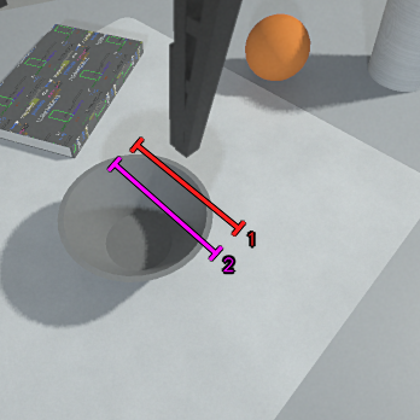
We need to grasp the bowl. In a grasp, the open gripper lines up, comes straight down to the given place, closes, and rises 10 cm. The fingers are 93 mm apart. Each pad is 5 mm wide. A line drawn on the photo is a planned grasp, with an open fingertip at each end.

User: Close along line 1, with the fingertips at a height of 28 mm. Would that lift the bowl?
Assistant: No.
